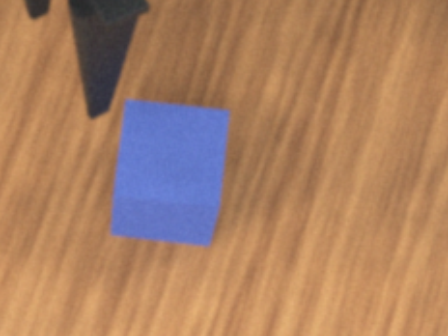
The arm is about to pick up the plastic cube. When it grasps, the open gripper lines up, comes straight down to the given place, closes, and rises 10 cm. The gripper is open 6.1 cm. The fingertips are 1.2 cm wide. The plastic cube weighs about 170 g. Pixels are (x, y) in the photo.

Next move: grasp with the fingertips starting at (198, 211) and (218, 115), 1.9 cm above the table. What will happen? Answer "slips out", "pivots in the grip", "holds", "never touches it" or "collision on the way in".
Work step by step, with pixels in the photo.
Way in: a finger hits the plastic cube at (195, 184).
Answer: collision on the way in
